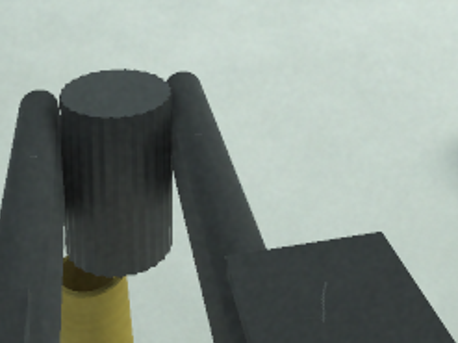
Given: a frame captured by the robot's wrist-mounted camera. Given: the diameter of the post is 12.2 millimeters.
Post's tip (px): (88, 269)
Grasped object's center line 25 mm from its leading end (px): (115, 96)
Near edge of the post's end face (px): (90, 295)
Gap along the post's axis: 5.3 mm
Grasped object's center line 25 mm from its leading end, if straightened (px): (104, 96)
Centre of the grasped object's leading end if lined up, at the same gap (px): (85, 241)
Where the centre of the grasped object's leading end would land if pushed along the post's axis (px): (122, 269)
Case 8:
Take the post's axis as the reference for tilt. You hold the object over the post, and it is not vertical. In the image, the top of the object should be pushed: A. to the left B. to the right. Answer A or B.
A
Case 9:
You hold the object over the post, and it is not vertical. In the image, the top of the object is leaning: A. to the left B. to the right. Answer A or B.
B
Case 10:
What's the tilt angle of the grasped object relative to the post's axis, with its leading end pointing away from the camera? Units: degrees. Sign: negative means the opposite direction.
+1
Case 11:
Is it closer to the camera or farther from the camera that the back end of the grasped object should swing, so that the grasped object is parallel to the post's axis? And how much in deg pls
Farther, 1 degree
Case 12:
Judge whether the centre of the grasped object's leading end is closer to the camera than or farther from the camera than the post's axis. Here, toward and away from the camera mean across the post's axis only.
Closer
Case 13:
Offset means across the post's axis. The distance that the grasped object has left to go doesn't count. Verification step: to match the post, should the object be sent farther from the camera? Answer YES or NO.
YES
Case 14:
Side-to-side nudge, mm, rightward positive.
-5.4 mm
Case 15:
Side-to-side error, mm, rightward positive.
5.4 mm
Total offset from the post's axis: 5.6 mm
